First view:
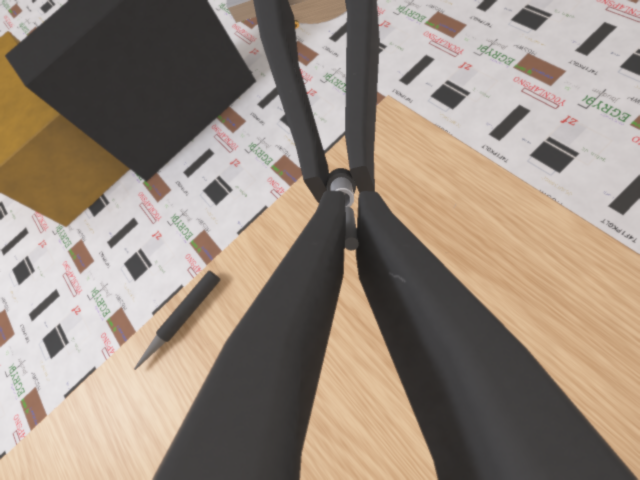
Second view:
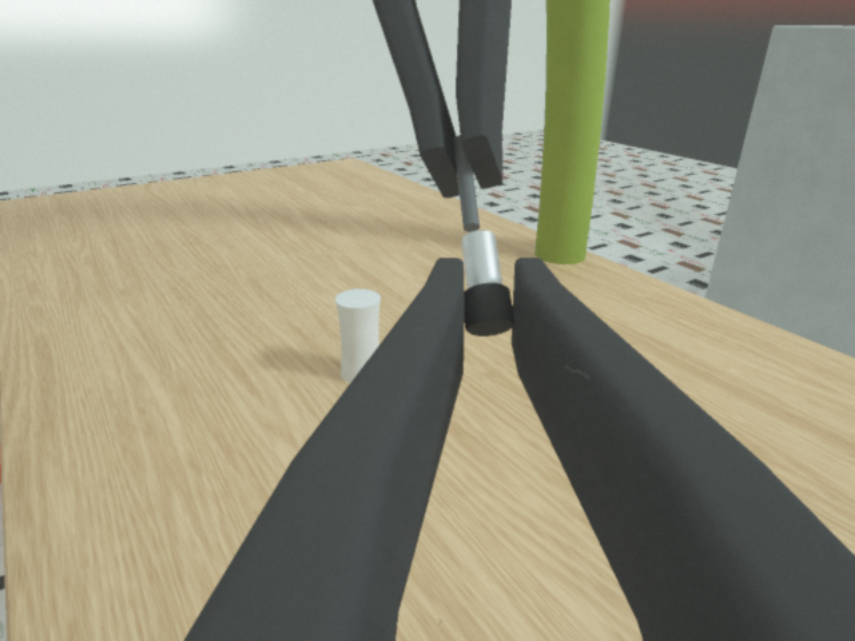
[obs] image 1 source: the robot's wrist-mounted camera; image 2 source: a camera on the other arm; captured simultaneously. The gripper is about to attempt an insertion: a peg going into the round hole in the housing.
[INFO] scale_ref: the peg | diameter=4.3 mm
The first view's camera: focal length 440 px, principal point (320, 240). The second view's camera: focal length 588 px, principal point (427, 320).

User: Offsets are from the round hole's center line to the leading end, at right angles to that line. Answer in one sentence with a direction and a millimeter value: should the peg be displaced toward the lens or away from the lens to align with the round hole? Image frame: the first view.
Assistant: It should be displaced 3.2 mm toward the lens.

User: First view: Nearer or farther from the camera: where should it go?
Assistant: nearer

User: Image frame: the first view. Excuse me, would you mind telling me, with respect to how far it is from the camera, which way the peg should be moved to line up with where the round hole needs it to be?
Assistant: Nearer the camera

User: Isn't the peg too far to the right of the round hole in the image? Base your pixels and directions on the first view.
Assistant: Yes

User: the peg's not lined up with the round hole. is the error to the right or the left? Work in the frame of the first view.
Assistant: to the right
